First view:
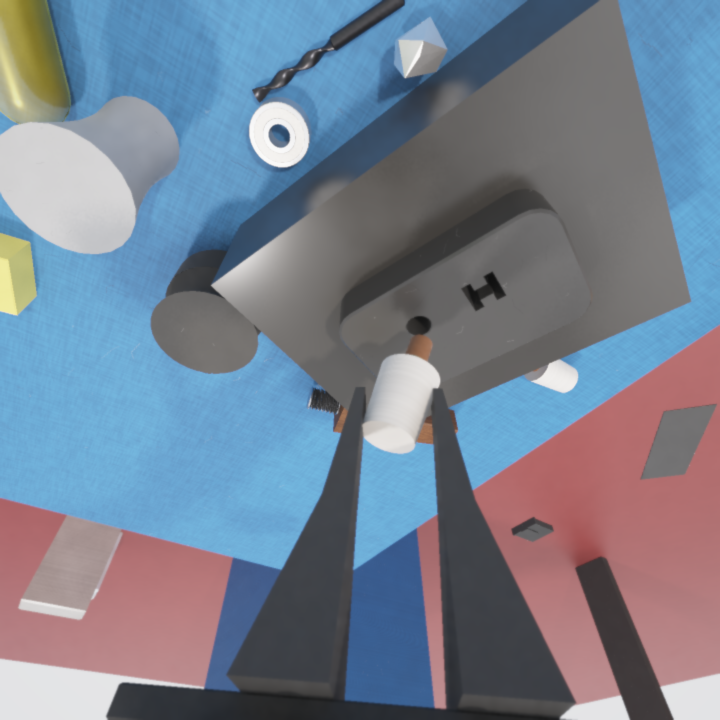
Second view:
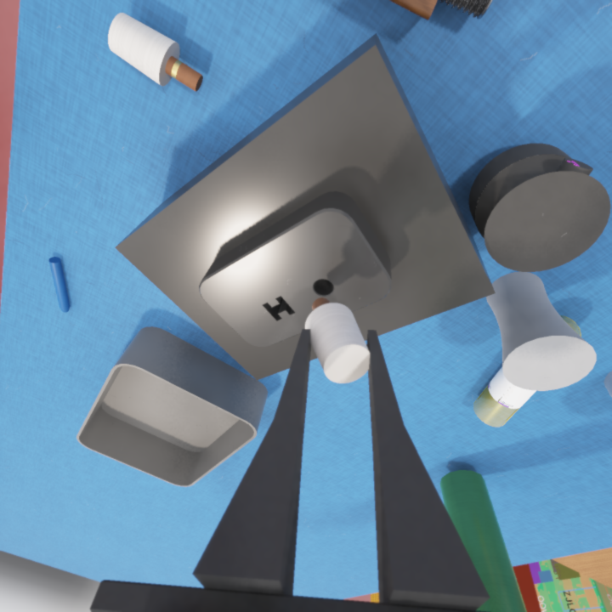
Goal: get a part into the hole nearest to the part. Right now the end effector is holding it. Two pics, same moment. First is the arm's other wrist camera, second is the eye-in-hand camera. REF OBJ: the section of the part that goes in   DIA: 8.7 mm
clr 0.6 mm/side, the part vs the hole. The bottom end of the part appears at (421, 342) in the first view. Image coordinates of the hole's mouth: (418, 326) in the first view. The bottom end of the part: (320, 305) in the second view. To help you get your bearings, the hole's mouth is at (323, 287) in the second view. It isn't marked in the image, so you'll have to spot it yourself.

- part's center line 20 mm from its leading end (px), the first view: (407, 382)
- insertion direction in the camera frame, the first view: [0.00, -0.66, 0.75]
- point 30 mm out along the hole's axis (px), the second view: (315, 329)
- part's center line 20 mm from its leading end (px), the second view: (331, 329)
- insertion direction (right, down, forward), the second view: [0.15, -0.63, 0.76]
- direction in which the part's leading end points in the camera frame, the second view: [-0.19, -0.51, 0.84]
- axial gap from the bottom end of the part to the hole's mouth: 12 mm
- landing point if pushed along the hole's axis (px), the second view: (323, 290)
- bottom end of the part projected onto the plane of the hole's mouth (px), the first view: (418, 323)

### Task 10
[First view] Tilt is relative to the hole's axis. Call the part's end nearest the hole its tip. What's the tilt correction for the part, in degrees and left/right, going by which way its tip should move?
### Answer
21° left

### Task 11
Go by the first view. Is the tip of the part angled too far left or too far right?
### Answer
Too far right

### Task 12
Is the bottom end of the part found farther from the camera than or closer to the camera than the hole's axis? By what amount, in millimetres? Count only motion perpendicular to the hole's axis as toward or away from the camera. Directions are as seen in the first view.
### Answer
1 mm closer

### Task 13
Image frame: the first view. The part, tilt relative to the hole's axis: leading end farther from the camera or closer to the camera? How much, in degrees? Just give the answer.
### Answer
5 degrees closer

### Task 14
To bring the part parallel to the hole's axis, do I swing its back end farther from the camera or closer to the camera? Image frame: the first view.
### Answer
closer
